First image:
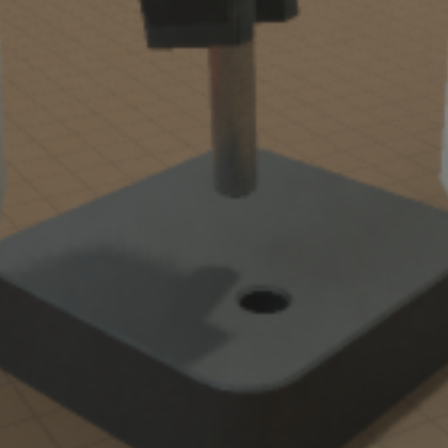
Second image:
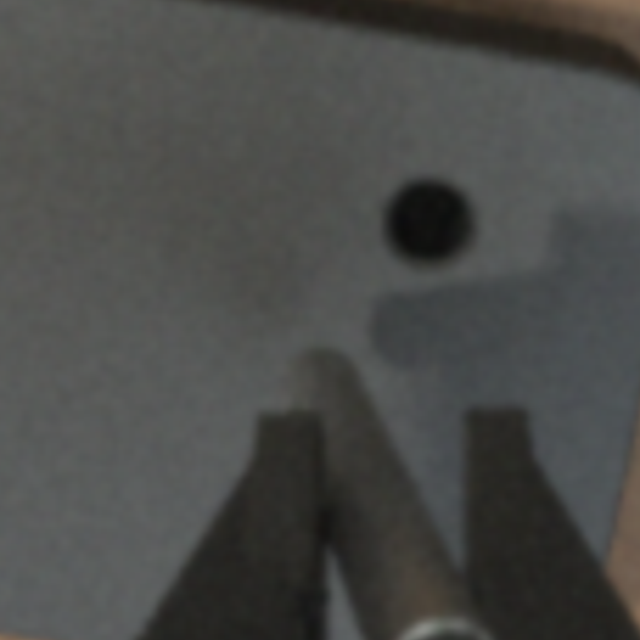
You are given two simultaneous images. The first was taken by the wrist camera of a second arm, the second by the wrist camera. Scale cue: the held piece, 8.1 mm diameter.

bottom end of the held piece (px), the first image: [235, 186]
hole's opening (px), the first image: [263, 298]
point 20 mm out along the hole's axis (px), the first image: [265, 190]
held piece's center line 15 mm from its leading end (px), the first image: [233, 114]
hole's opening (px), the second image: [430, 224]
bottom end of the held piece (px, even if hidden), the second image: [319, 387]
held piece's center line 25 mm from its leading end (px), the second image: [357, 477]
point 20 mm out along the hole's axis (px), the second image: [431, 285]
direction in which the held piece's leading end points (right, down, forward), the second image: [-0.19, -0.11, 0.98]
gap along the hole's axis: 13.8 mm
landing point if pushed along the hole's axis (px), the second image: [325, 339]
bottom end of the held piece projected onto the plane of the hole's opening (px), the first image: [234, 256]

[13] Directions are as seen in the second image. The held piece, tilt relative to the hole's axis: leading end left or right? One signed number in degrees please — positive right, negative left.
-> -10

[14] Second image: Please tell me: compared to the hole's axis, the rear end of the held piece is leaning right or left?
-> right

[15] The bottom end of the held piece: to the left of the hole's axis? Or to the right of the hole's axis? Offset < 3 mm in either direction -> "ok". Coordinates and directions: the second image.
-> left

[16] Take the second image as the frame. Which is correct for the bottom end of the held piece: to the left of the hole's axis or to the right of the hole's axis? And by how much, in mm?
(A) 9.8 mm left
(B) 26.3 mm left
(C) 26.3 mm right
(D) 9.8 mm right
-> A

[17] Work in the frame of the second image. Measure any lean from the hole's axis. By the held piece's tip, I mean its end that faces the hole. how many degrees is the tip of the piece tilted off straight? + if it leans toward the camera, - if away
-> -4°

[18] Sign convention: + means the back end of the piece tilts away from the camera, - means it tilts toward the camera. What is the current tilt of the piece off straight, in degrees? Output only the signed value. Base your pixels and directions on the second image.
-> -4

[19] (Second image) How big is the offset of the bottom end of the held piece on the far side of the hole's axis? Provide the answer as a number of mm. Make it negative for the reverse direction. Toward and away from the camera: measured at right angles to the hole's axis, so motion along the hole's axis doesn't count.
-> 12.6

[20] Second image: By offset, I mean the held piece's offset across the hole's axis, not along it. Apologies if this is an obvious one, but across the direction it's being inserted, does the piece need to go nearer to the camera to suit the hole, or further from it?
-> nearer

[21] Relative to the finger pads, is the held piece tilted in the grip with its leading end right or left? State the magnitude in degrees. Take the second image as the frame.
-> 10° left

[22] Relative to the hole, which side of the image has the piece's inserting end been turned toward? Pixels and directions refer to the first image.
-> Right

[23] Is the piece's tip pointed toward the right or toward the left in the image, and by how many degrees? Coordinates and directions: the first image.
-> Toward the right, 2°
